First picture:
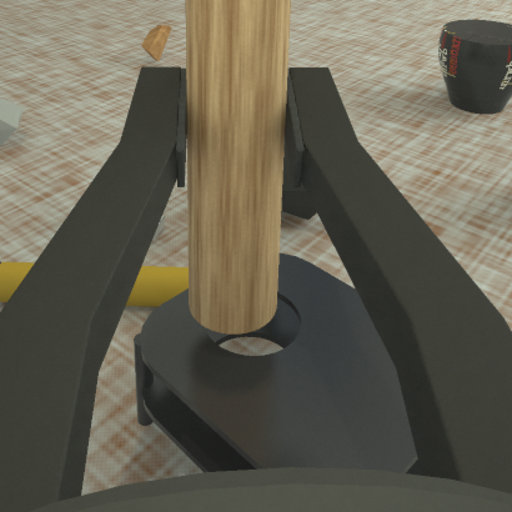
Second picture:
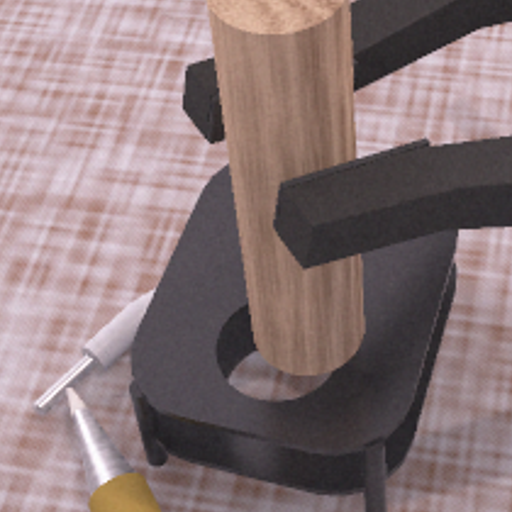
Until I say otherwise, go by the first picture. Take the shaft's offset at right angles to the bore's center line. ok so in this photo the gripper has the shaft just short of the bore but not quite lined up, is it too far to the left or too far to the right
too far to the left
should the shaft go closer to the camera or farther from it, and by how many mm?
farther from the camera, 5.2 mm
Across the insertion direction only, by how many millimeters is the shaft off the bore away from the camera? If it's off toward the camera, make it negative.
-5.2 mm
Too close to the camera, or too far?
Too close.
